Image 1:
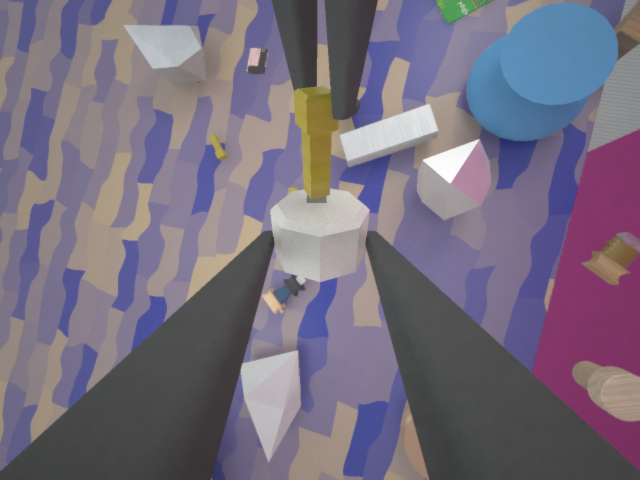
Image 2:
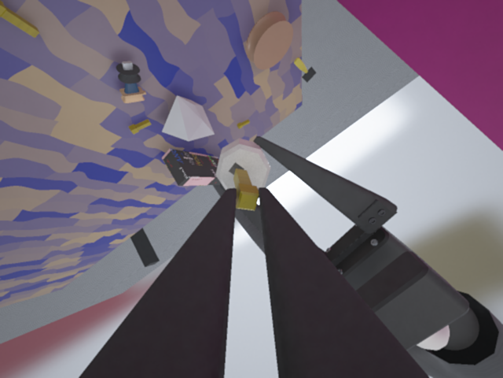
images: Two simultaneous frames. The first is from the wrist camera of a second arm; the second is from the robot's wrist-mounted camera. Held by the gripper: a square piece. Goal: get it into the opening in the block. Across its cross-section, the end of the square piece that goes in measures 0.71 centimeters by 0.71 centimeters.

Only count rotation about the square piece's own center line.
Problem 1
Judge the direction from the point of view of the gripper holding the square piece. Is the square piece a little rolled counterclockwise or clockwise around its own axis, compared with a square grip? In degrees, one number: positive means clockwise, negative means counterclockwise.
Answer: 15
